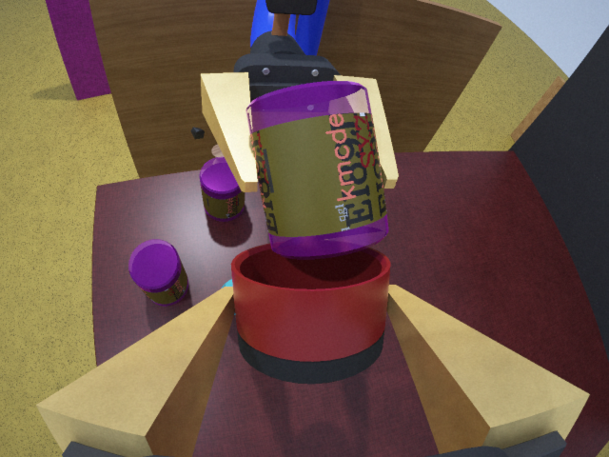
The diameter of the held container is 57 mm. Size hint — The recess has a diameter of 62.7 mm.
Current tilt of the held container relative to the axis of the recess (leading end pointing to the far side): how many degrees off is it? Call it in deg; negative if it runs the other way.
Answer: 0
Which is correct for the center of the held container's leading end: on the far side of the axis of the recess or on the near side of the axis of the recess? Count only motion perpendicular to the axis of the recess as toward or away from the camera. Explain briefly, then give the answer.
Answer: Leading end at [330, 240], recess at [310, 259]
Gap along the axis ≈ 4.5 mm
Pushed straight in, it lands at [330, 249]
Its miss has a component of 10.0 px to the far side
Scale that way ≈ 0.63 px/mm
Offset = 10.0 / 0.63 = 15.9 mm
Final answer: Far side
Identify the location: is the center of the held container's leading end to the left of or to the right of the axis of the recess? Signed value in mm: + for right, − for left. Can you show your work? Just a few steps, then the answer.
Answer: Leading end at [330, 240], recess at [310, 259]
Gap along the axis ≈ 4.5 mm
Pushed straight in, it lands at [330, 249]
Its miss has a component of 19.4 px right
Scale that way ≈ 2.16 px/mm
Offset = 19.4 / 2.16 = 9.0 mm
Final answer: 9.0
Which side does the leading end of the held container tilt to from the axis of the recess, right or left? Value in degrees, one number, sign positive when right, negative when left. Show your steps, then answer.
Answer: Leading end at [330, 240]
50 mm back along its center line: [313, 136]
If it were straight, that would be at [330, 135]
The difference has a component of 17.6 px left
At about 2.16 px/mm, that's 17.6 / 2.16 = 8.1 mm
Its tail end leans asin(8.1 / 50) = 9° that way, so its leading end points right
Final answer: 9
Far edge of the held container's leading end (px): [329, 228]
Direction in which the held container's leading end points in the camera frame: [0.17, 0.96, 0.21]
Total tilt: 9 degrees
